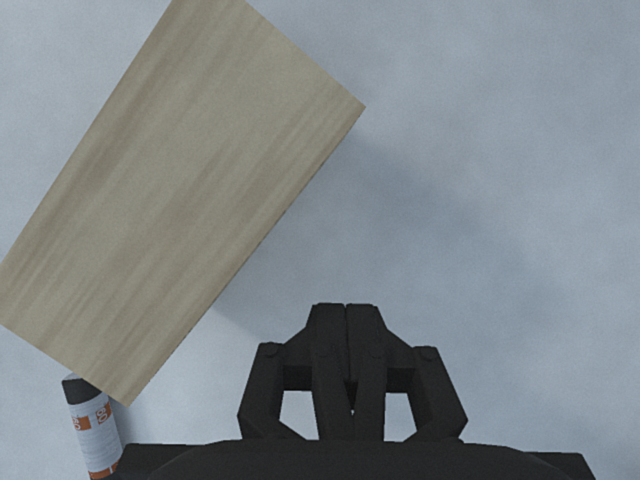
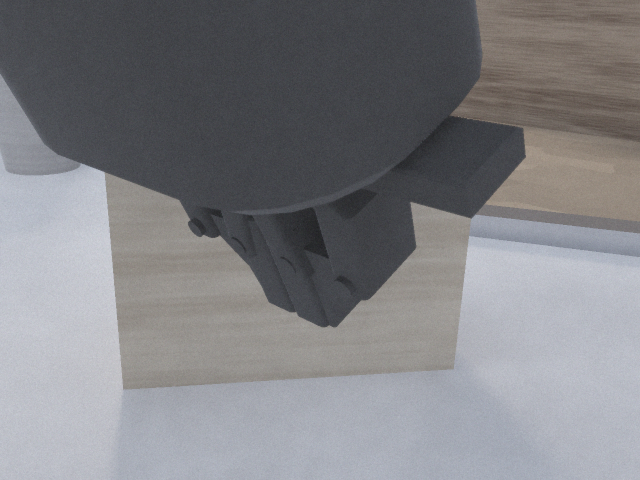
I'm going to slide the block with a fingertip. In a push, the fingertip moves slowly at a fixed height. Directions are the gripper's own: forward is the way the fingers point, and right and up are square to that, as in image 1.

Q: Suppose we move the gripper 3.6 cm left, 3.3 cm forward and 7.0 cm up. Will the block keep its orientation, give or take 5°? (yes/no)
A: no

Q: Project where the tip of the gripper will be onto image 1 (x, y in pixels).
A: (235, 78)

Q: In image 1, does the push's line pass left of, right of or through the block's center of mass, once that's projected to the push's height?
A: Right of it

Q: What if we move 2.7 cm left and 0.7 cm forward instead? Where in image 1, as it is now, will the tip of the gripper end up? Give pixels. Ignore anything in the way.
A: (268, 301)

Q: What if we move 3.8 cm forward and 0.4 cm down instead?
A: (338, 258)

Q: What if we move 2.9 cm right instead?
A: (427, 319)

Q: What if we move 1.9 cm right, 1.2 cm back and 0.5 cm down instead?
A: (401, 356)
